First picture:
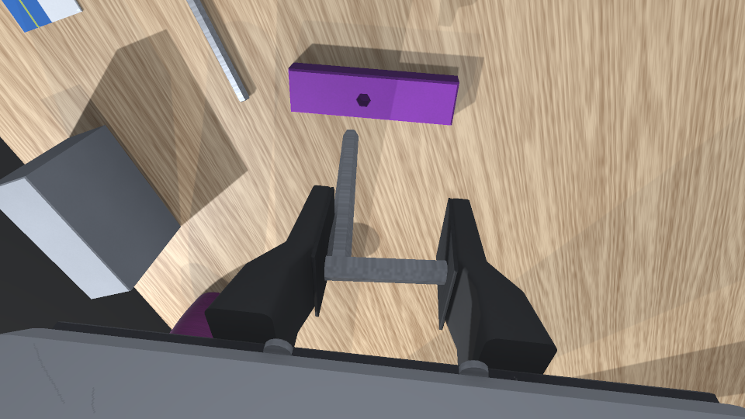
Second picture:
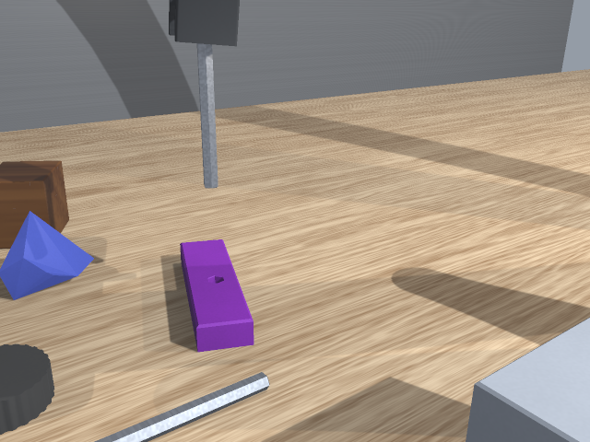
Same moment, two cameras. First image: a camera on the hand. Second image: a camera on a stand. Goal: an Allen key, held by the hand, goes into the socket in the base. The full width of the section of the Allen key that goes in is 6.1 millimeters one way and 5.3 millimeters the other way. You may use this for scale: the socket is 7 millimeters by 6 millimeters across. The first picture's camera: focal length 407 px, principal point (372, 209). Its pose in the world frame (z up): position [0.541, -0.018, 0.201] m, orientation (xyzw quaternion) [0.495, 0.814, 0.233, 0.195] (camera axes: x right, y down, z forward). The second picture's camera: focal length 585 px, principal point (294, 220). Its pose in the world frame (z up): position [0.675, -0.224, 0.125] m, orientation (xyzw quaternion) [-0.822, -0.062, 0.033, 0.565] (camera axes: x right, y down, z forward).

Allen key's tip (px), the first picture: (350, 135)
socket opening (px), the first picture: (363, 100)
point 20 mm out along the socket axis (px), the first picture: (358, 116)
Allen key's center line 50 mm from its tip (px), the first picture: (343, 207)
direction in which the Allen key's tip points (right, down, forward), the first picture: [0.00, -0.58, 0.81]
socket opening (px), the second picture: (215, 279)
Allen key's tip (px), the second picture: (211, 187)
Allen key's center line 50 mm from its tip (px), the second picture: (205, 57)
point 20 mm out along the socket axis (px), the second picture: (214, 236)
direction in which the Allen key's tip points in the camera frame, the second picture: [0.01, 0.96, 0.28]
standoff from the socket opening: 41.6 mm
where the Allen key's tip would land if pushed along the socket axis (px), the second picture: (214, 280)
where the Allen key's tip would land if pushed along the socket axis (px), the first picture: (362, 98)
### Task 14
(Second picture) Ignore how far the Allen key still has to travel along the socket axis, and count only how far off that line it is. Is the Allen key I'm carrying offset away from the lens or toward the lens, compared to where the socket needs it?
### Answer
It's offset toward the lens.
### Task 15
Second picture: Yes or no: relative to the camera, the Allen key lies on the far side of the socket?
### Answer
No
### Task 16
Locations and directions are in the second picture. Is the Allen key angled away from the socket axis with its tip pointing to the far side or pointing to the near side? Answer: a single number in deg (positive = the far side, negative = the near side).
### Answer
-5
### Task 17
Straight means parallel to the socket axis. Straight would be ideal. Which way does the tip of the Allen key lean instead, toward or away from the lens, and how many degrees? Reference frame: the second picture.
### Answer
Toward the lens, 5°
